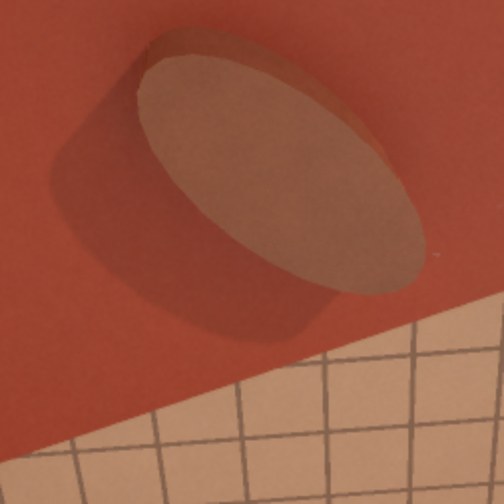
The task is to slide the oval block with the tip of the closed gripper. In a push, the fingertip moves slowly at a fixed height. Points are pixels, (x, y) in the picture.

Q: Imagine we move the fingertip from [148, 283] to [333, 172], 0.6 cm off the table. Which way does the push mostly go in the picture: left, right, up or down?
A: right

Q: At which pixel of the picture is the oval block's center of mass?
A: [283, 162]

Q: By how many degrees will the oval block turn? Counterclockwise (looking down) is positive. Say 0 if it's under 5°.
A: 41
